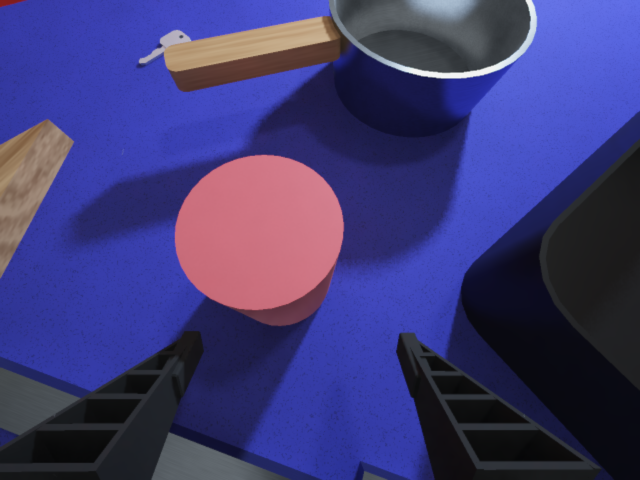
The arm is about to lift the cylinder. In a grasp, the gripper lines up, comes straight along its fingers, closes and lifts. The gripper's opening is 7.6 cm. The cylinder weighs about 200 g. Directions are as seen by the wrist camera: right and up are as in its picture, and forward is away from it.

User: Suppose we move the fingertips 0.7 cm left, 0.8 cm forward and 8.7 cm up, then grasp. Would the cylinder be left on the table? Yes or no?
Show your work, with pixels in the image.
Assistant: Open fingertips: [194, 125] and [375, 129]
Their height above the table: 7.6 cm
Way in: clear.
Between the pads: nothing. They close 0.6 cm to the side of it.
Answer: Yes

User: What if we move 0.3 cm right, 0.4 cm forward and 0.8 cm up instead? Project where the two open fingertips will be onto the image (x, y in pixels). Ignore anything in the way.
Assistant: [214, 318] and [402, 320]

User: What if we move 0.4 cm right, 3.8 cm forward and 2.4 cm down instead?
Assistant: [239, 361] and [384, 362]

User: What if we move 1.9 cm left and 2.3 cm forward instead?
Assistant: [182, 323] and [345, 325]
